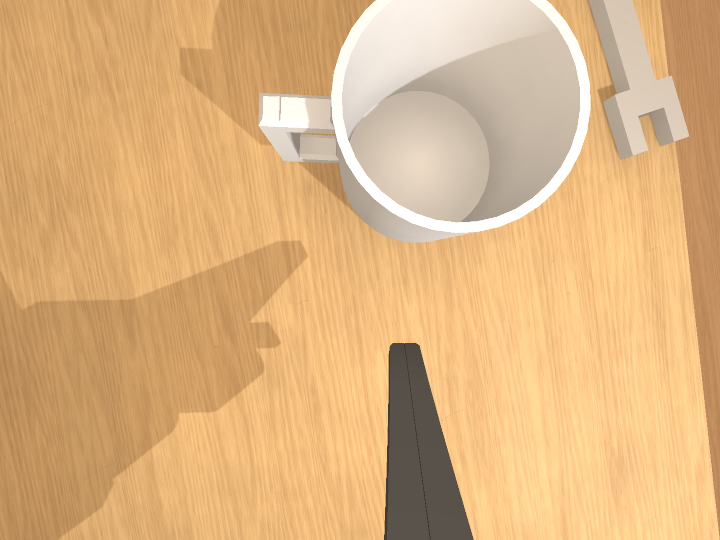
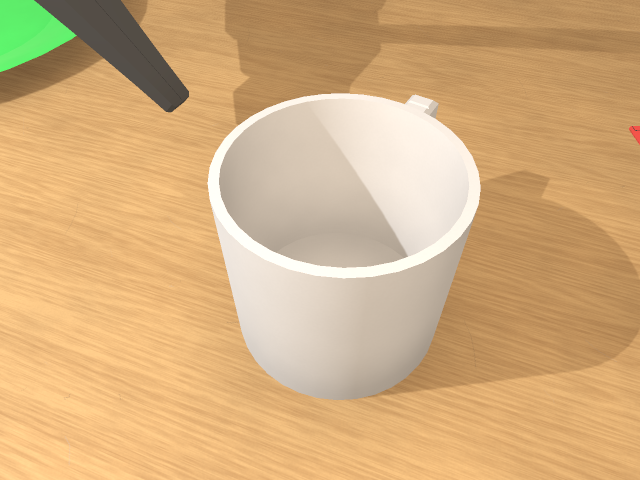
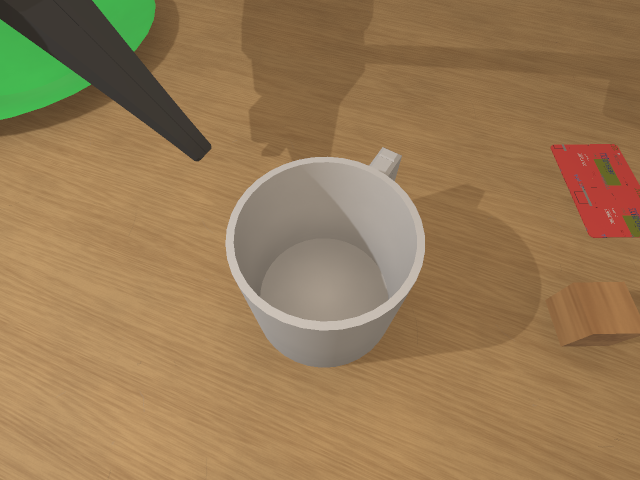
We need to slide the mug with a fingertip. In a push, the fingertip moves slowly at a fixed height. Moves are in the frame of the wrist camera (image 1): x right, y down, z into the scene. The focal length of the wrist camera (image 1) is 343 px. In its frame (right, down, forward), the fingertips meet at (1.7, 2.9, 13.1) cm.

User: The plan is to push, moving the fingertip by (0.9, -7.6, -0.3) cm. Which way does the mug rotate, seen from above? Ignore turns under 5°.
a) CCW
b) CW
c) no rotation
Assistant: c

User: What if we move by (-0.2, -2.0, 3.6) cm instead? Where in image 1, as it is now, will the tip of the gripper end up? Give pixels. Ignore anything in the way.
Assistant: (390, 289)

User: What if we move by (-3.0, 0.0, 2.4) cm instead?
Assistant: (329, 334)
